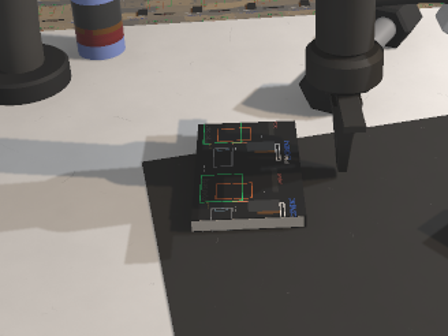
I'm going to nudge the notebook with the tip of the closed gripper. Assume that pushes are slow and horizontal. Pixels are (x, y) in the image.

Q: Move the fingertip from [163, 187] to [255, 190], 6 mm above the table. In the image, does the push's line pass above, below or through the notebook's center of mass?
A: Below it

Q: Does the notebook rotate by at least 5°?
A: Yes
